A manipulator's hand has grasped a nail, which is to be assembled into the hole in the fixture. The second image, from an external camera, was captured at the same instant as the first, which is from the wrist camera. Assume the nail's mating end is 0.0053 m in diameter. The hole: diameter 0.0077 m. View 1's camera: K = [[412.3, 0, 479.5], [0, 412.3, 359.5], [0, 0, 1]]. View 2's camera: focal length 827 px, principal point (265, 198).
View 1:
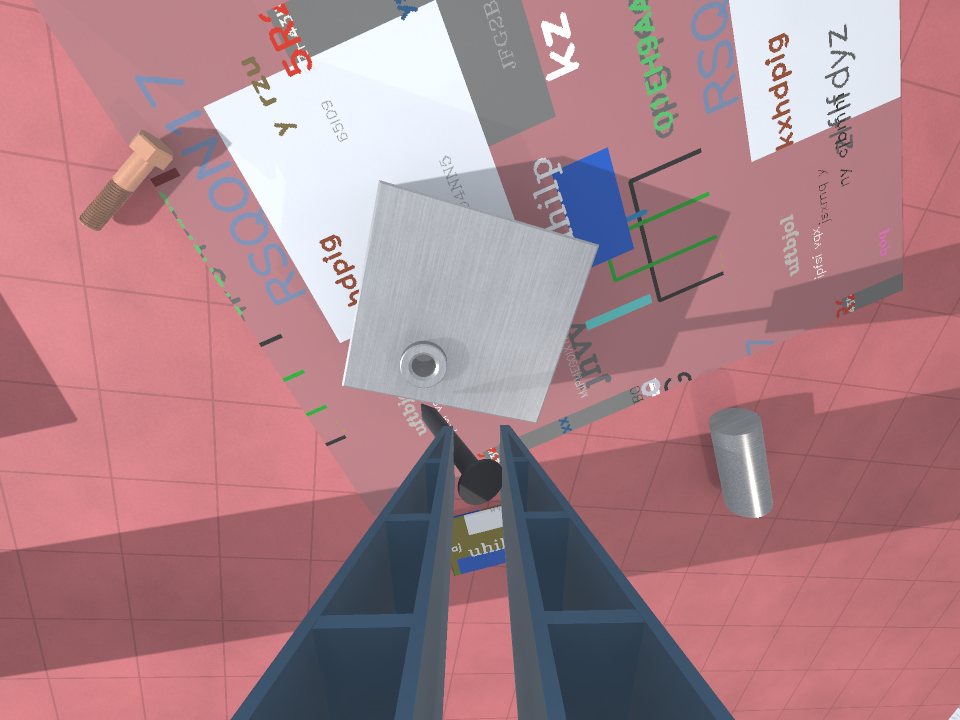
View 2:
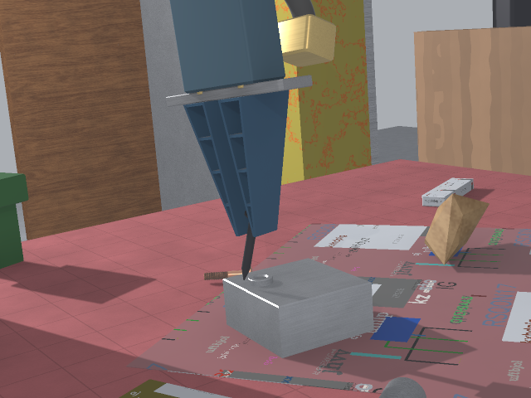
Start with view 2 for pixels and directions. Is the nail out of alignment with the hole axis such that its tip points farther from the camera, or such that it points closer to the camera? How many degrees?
Farther, 14°

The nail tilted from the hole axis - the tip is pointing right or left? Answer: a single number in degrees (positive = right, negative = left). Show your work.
Tip at (243, 279)
30 mm back along its center line: (251, 236)
If it were straight, that would be at (239, 231)
The difference has a component of 10.9 px right
At about 1.71 px/mm, that's 10.9 / 1.71 = 6.4 mm
Its rear end leans asin(6.4 / 30) = 12° that way, so its tip points left
Answer: -12

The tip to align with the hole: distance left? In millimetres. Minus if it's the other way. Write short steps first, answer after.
Tip at (243, 279), hole at (260, 276)
Gap along the axis ≈ 1.4 mm
Pushed straight in, it lands at (244, 282)
Its miss has a component of 16.6 px left
Scale that way ≈ 1.66 px/mm
Offset = 16.6 / 1.66 = 10.0 mm
Answer: -10.0

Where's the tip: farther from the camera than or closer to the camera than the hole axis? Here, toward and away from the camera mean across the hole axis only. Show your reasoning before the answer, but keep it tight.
View 2: tip at (243, 279), hole at (260, 276)
View 1: tip at (421, 404), hole at (423, 366)
Let g be the gap along the axis, d the offset away from view 2's camera, and s the offset to the right in view 2
s ≈ -10.0 mm
In view 2 it looks -1.0 mm out along the axis: 0.95 g + 0.3 d = -1.0
In view 1 it looks -0.4 mm across the axis (right is positive): -0.78 d + 0.63 s = -0.4
Solving: g = 1.3 mm, d = -7.6 mm
Answer: Closer

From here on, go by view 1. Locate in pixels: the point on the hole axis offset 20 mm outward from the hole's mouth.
(423, 393)

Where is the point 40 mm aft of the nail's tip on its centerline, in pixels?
(473, 472)

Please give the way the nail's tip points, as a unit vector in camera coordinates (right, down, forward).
[-0.43, -0.32, 0.84]

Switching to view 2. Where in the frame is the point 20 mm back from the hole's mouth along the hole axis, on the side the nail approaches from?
(257, 245)

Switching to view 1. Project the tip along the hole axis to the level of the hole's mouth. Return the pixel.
(421, 402)
